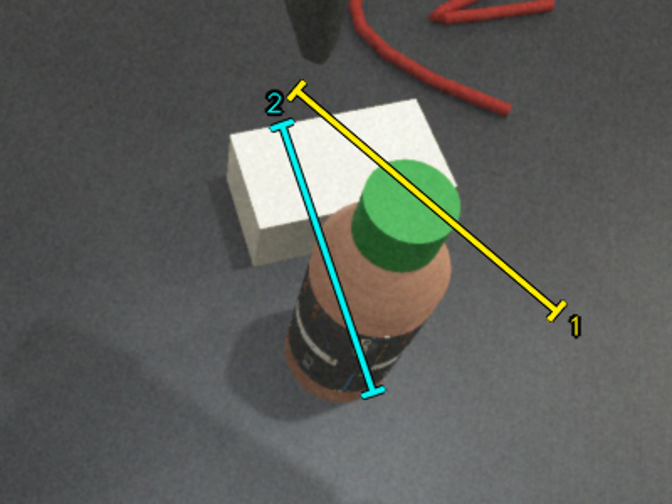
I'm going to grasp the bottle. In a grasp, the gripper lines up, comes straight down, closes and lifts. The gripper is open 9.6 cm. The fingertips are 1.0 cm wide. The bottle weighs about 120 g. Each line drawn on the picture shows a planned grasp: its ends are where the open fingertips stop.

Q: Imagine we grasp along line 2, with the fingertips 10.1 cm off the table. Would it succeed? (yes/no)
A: no
